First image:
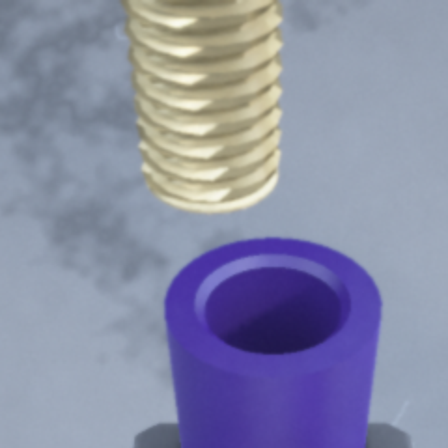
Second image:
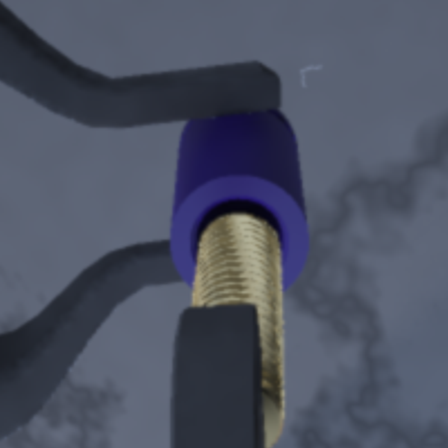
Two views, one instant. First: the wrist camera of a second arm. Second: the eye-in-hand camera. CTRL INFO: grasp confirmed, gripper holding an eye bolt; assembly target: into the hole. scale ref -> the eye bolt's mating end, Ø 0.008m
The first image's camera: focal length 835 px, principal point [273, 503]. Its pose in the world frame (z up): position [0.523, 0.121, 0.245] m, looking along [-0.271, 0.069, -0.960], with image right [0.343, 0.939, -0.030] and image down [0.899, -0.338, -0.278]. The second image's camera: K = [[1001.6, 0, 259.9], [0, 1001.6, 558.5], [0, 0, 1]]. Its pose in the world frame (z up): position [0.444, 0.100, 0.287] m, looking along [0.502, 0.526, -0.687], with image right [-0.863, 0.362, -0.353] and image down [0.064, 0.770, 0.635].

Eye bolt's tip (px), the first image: [211, 176]
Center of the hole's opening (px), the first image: [273, 301]
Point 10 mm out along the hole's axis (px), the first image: [273, 159]
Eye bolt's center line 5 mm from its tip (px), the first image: [207, 91]
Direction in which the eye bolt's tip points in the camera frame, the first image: [-0.01, 0.59, 0.80]
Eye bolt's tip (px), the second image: [239, 251]
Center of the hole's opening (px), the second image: [239, 244]
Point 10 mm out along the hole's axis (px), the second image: [240, 291]
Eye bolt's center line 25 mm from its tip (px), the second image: [233, 406]
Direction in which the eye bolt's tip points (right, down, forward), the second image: [0.00, -0.70, 0.72]
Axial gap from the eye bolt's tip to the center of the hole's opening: 8.8 mm
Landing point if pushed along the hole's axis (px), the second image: [238, 211]
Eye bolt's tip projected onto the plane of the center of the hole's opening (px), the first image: [219, 300]
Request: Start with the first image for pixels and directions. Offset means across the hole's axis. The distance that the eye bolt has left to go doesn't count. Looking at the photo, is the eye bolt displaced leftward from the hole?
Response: Yes
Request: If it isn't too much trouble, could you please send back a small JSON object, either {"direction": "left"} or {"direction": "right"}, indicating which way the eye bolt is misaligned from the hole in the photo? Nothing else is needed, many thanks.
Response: {"direction": "left"}
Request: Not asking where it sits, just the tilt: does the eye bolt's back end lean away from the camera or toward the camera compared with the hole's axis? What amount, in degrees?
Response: Toward, 2°
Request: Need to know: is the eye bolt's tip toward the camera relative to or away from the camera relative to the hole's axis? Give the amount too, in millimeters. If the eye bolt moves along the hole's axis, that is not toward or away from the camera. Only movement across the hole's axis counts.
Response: Away, 0.3 mm
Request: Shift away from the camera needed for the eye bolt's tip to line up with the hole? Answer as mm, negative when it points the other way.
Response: -0.3
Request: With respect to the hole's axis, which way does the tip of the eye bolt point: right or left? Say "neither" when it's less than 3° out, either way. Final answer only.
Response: neither
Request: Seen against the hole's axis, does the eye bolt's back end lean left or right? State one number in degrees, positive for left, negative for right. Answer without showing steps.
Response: -1
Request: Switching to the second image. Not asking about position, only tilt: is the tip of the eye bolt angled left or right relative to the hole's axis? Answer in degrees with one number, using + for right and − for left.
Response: 1
